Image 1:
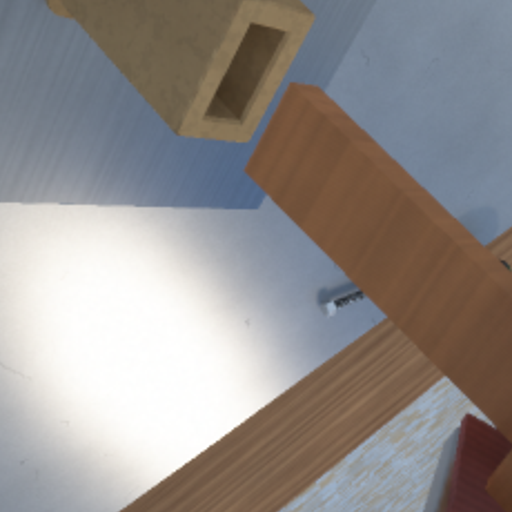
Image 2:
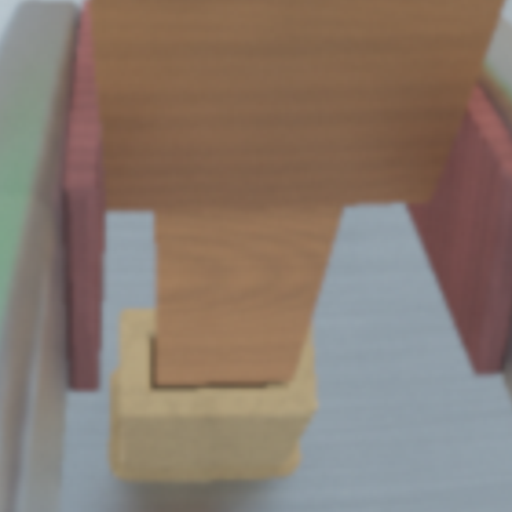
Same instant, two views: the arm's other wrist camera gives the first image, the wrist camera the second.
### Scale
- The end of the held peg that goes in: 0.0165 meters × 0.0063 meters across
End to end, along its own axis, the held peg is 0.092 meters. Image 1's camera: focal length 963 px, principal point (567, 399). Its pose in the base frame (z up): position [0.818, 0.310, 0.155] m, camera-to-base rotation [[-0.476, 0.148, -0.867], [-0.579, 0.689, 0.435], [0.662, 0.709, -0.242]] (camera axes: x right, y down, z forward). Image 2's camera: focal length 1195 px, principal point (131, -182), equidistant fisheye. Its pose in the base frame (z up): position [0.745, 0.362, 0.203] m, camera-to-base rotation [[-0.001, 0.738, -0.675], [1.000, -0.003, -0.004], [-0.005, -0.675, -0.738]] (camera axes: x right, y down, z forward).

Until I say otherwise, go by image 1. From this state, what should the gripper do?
Swing the held peg's tail end 2° left and 3° to the near side, pivoting on its leading end. Move the held peg 1.7 mm right and 3.4 mm to the far side. Then guide it straight in.
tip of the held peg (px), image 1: (280, 128)
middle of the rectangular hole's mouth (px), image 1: (246, 75)
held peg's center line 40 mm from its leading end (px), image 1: (453, 300)
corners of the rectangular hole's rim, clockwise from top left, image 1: (253, 24), (288, 33), (241, 122), (205, 117)
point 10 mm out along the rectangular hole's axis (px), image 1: (283, 115)
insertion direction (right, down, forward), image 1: [-0.66, -0.71, 0.24]
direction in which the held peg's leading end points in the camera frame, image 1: [-0.70, -0.69, 0.20]
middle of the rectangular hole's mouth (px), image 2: (217, 361)
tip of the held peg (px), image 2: (224, 359)
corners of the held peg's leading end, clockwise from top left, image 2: (155, 338), (290, 334), (293, 380), (156, 384)
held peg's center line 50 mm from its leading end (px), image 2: (249, 167)
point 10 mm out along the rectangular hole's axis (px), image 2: (221, 340)
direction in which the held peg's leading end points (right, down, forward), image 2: [0.02, 0.72, 0.70]
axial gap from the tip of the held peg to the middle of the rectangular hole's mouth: 14.0 mm
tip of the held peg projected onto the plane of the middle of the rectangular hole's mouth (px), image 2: (217, 388)
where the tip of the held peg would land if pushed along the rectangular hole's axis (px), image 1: (228, 72)
